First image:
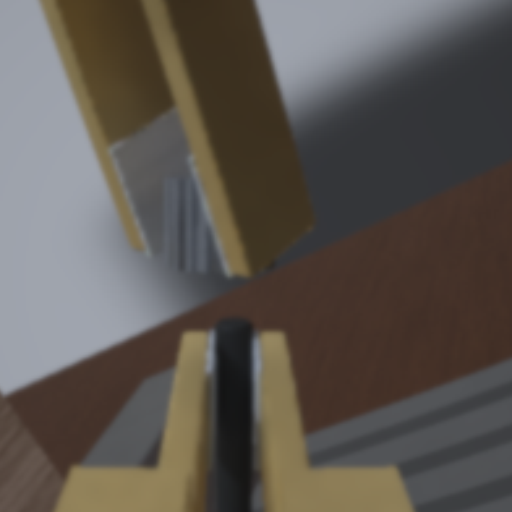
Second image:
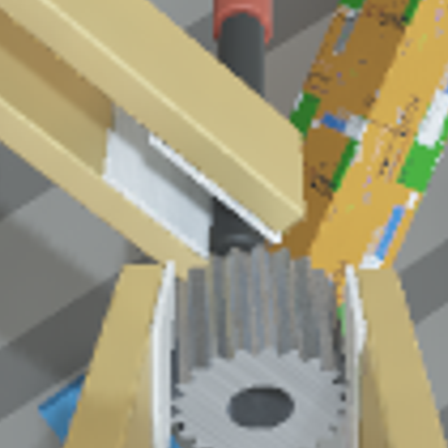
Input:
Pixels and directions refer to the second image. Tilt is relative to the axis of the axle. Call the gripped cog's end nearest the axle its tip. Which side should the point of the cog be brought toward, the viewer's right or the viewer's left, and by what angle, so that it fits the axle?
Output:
The viewer's right, 3.3°

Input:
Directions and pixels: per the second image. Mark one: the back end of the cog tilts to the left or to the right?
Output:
right

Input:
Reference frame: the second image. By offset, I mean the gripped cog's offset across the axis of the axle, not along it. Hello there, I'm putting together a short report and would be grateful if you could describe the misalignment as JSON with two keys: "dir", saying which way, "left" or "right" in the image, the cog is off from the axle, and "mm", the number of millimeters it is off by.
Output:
{"dir": "right", "mm": 2.2}

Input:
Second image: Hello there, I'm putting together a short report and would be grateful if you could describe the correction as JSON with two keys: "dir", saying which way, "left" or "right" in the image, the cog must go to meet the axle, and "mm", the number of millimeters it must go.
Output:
{"dir": "left", "mm": 2.2}

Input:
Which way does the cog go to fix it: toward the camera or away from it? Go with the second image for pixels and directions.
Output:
Away from the camera, 1.8 mm.

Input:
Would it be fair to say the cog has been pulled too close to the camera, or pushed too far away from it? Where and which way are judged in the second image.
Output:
pulled

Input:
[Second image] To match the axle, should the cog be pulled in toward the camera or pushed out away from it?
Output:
Pushed out

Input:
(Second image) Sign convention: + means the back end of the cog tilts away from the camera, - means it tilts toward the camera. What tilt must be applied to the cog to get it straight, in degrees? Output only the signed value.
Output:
-4.4
